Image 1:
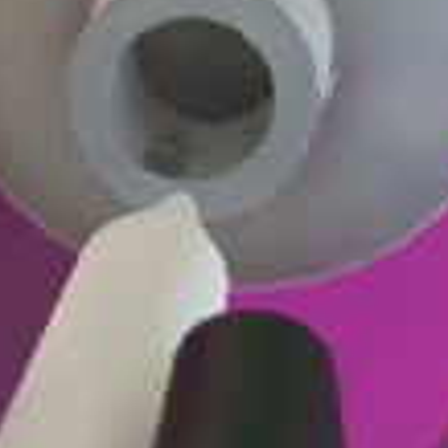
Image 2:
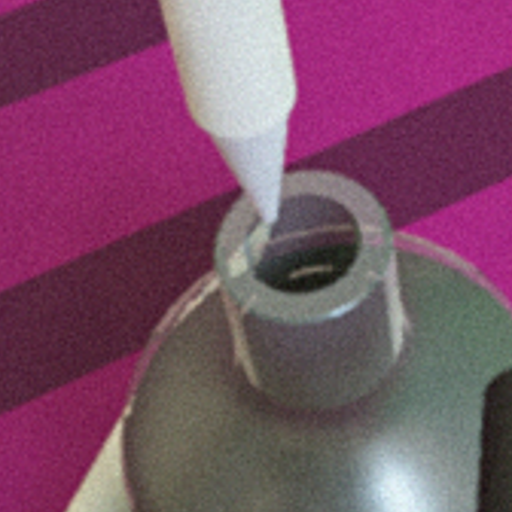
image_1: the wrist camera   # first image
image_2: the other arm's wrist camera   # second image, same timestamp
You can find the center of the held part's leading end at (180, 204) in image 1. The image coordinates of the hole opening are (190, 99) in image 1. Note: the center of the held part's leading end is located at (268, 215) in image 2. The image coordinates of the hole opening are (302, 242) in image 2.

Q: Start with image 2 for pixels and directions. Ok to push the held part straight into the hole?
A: Not yet. Shift the held part 3 mm right and 4 mm away from the camera. Then guide it straight in.
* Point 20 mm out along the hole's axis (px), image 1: (164, 163)
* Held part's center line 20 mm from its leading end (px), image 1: (151, 284)
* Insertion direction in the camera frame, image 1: [-0.05, -0.07, 1.00]
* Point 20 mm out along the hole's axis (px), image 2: (281, 136)
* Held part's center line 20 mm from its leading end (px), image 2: (242, 96)
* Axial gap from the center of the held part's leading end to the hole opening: 13 mm
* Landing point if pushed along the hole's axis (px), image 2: (283, 279)
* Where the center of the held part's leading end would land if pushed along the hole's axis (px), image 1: (196, 161)
